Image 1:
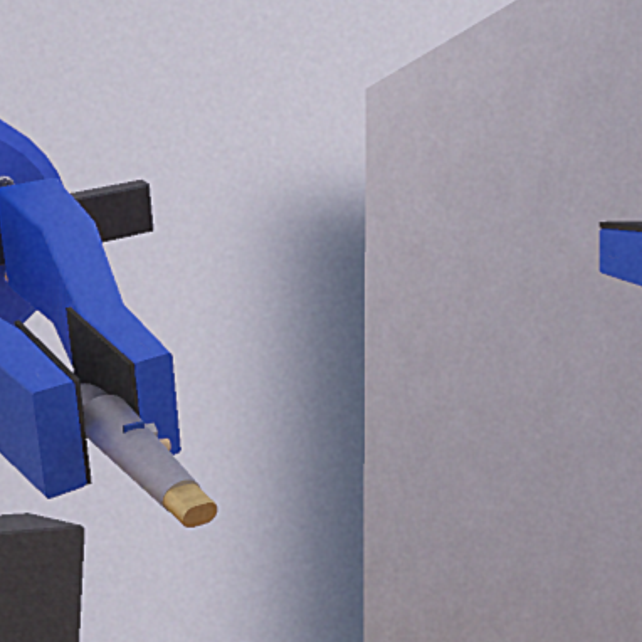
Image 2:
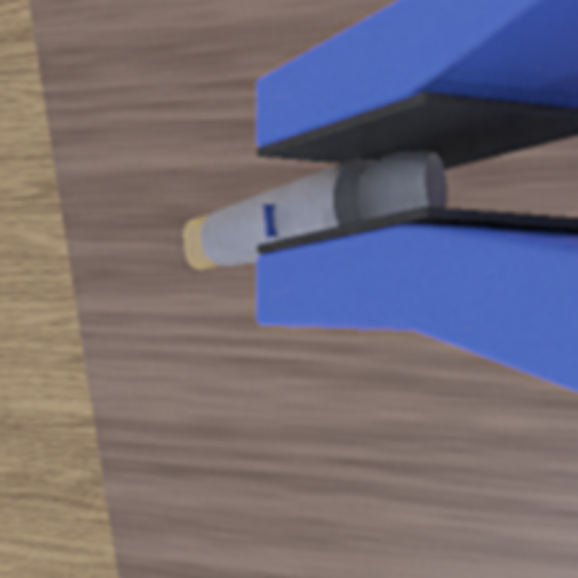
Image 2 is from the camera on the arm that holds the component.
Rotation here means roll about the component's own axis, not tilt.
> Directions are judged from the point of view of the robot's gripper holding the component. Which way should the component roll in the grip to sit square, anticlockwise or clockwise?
clockwise
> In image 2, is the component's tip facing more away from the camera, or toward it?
away
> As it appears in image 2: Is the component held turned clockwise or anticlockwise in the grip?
anticlockwise
